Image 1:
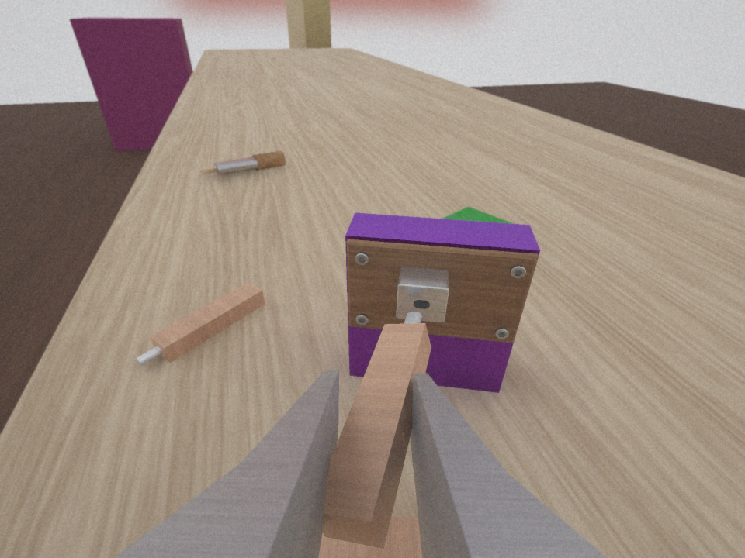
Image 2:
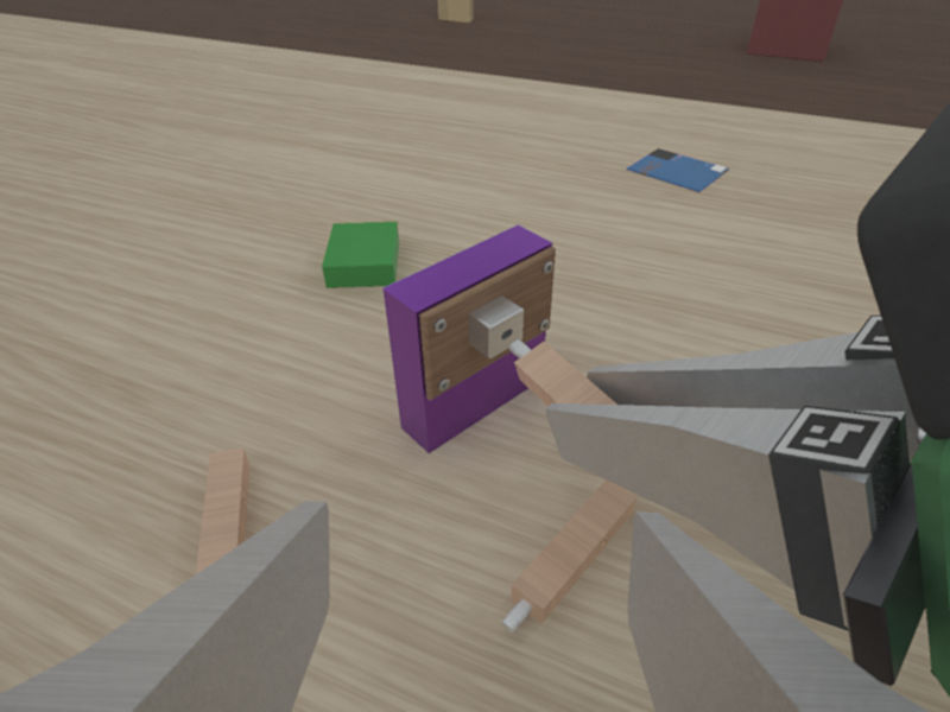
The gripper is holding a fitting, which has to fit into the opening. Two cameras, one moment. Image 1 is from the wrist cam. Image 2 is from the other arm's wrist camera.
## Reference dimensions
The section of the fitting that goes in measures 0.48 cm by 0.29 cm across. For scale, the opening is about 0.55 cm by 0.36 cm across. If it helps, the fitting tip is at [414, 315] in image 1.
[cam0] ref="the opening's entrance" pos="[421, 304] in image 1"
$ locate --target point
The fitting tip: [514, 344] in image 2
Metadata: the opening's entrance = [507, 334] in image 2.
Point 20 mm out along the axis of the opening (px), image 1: [419, 346]

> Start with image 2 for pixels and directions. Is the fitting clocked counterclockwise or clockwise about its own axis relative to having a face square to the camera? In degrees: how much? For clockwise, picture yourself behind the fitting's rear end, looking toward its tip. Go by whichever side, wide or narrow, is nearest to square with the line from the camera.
Unclear from this view: probably between 48.0° clockwise and 12.0° clockwise. I'd look again from closer, or from another side.

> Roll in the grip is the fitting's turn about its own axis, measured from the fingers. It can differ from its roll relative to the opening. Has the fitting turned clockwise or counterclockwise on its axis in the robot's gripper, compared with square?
Counterclockwise
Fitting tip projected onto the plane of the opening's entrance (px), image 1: [415, 303]

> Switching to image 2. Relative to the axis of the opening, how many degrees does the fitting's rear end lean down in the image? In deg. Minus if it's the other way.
6.6

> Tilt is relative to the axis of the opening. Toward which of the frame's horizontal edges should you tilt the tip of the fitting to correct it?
Toward the bottom edge
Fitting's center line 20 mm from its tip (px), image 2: [551, 378]

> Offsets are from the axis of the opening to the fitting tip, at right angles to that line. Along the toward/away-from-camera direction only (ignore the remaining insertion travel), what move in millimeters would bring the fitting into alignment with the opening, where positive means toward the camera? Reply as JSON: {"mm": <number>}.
{"mm": -1.3}

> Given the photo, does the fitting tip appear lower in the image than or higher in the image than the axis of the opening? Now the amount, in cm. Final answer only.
Lower, 0.15 cm

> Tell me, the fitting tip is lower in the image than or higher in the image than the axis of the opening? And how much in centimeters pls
Lower, 0.15 cm

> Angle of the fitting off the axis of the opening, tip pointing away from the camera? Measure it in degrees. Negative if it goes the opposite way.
5.0

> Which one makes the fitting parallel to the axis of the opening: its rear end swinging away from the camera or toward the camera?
Away
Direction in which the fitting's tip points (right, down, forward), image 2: [-0.55, -0.55, 0.63]
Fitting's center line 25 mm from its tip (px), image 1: [396, 373]
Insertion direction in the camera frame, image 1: [0.14, -0.56, 0.82]
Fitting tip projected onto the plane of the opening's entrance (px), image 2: [502, 336]

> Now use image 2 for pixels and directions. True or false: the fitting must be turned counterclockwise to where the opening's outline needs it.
False

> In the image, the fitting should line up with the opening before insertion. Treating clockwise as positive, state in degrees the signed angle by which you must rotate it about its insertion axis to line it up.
+16.2°
